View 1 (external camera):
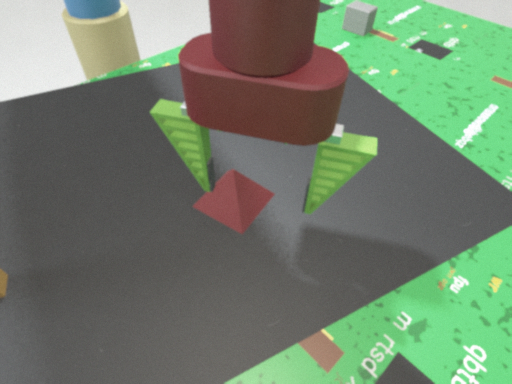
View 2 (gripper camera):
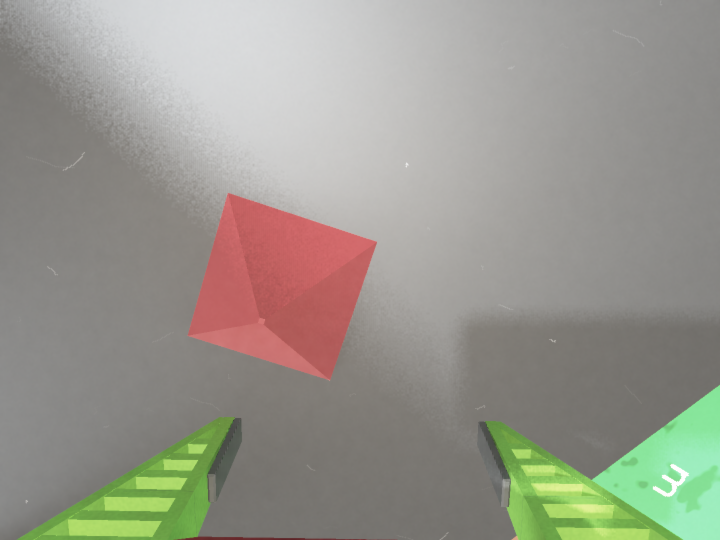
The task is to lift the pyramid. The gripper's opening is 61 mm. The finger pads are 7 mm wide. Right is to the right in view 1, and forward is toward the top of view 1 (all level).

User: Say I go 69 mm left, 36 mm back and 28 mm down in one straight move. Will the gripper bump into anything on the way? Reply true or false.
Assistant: false
